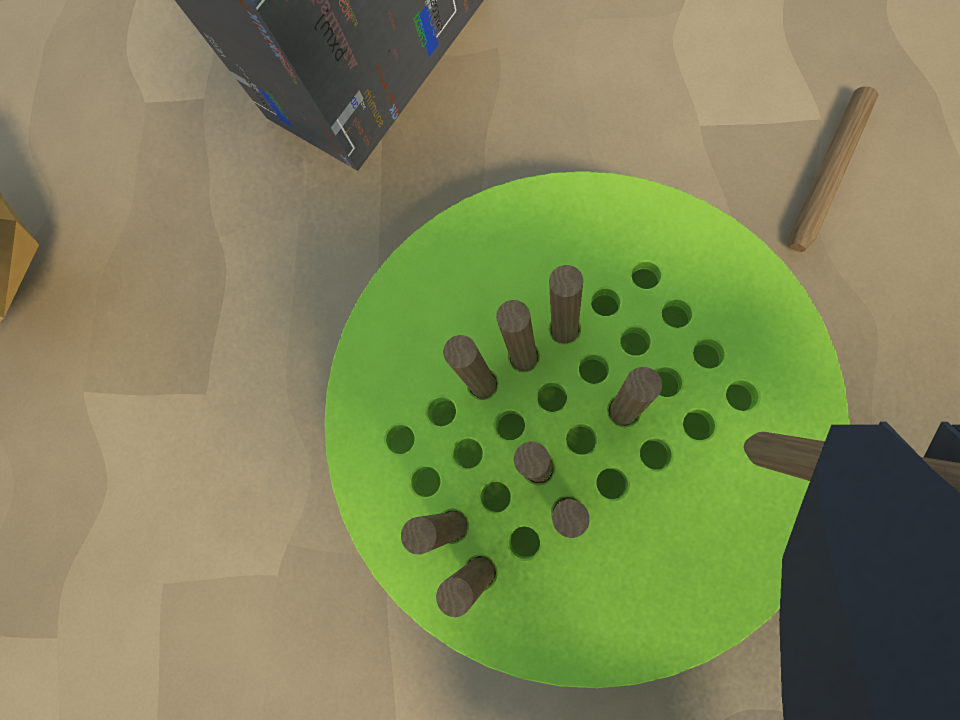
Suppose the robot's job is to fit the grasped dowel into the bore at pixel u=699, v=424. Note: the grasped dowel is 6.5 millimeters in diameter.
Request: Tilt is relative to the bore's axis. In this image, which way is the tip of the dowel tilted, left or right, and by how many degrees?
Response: Left, 7 degrees

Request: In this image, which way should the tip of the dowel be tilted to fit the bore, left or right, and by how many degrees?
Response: Right, 7 degrees

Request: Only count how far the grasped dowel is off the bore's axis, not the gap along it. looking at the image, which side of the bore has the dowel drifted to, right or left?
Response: right

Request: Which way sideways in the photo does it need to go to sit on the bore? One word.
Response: left

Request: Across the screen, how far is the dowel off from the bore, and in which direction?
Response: 5 mm to the right

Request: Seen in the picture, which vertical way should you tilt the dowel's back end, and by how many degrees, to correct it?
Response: Up, 10°

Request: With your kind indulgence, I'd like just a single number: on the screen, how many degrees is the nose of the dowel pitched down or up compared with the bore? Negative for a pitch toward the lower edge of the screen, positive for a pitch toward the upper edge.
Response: +10°

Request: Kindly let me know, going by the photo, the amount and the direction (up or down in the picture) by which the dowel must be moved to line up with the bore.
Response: Up, 7 mm
